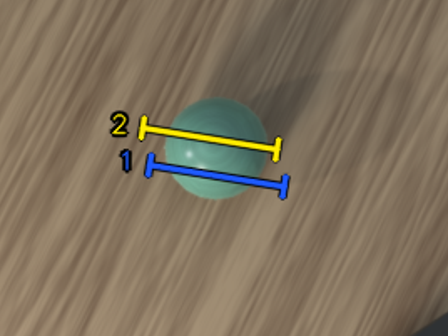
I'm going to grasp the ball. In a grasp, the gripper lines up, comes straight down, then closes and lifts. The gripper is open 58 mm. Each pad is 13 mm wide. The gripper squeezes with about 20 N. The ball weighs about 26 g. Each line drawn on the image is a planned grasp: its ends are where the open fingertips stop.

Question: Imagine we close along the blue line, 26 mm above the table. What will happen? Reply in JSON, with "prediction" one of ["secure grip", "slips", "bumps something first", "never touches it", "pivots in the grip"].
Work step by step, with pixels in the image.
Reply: Open fingertips: (149, 165) and (284, 186)
Way in: clear.
The fingers overlap it by 17 mm from their tips.
Width at the pads: 40 mm
Once gripped, the pads press on it about 20° from head-on.
Weight: about 26 g
Center of mass: (216, 148), 12 mm horizontally from the middle of where it's gripped
The pads can hold that.
Answer: {"prediction": "secure grip"}
